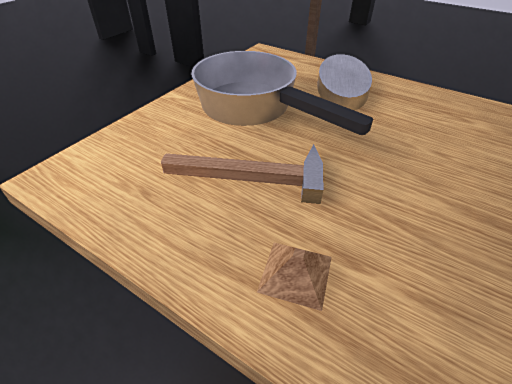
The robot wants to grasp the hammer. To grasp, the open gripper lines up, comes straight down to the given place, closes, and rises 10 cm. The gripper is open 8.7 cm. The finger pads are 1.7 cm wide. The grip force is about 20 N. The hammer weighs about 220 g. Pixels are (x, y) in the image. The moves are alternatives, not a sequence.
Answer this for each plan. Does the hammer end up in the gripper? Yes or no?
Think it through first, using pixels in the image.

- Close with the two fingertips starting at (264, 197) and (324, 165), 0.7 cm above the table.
Way in: clear.
The fingers overlap it by 1.3 cm from their tips.
Width at the pads: 4.8 cm
Once gripped, the pads press on it about 35° from head-on.
Weight: about 220 g
Center of mass: (302, 175), 0.7 cm horizontally from the middle of where it's gripped
The pads can hold that.
Answer: Yes

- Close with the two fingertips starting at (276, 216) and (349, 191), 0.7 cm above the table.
Way in: clear.
The fingers overlap it by 1.3 cm from their tips.
They meet a corner or a slope.
That's too steep for friction to hold.
Answer: No

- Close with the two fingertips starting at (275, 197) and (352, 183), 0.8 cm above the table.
Way in: clear.
The fingers overlap it by 1.2 cm from their tips.
Width at the pads: 2.5 cm
Once gripped, the pads press on it head-on.
Weight: about 220 g
Center of mass: (302, 175), 2.4 cm horizontally from the middle of where it's gripped
The pads can hold that.
Answer: Yes
